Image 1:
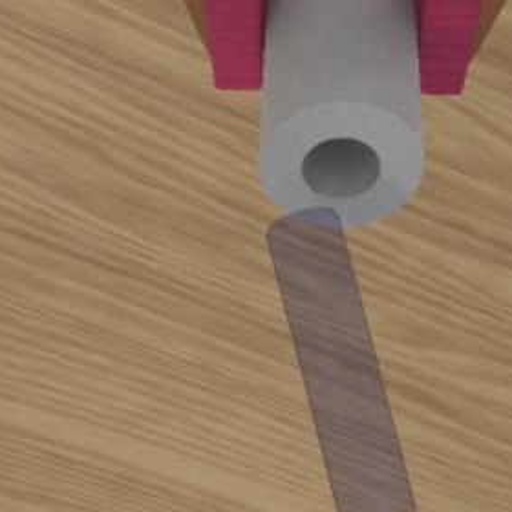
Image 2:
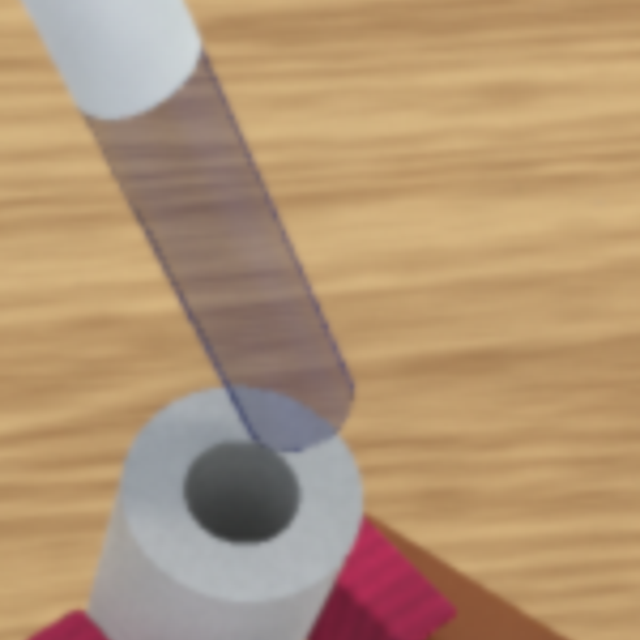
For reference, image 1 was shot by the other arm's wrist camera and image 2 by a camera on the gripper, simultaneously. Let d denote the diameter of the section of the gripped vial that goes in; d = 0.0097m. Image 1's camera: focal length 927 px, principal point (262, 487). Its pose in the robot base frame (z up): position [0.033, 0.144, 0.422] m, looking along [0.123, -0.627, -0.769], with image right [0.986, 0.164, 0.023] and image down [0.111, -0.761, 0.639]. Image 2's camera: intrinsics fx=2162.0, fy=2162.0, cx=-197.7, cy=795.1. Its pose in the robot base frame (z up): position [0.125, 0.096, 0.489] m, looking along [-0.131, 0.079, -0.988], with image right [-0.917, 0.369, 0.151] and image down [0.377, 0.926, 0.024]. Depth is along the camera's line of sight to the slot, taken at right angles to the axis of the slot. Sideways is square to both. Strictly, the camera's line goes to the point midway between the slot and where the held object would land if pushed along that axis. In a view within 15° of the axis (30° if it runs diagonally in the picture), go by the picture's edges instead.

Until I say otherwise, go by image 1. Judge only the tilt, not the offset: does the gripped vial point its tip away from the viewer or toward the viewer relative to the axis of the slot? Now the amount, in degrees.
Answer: 25.6 degrees toward

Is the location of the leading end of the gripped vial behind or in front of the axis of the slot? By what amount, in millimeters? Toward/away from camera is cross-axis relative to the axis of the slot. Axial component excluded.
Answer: 0.5 mm behind

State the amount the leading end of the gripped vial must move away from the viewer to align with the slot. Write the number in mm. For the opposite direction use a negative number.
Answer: -0.5

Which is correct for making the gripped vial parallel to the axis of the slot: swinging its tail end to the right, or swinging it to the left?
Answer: Left

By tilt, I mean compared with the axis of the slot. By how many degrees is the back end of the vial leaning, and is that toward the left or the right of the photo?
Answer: 15.0°, toward the right.
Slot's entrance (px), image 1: (340, 169)
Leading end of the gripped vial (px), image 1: (301, 221)
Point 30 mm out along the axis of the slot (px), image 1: (341, 357)
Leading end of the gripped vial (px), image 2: (301, 410)
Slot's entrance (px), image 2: (241, 492)
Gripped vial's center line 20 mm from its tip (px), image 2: (228, 259)
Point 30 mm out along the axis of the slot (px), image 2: (311, 307)
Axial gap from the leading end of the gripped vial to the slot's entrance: 8.5 mm
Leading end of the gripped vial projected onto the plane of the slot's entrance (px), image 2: (282, 458)
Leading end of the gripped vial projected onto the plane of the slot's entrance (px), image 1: (302, 172)
